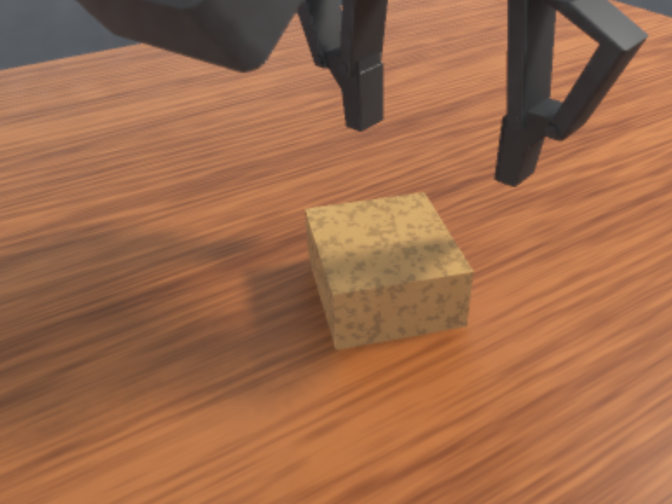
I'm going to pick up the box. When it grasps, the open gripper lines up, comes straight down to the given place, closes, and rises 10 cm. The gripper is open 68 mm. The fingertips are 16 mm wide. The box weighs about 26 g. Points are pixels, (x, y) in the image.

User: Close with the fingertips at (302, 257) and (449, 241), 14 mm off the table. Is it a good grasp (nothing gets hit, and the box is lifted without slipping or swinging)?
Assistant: Yes.
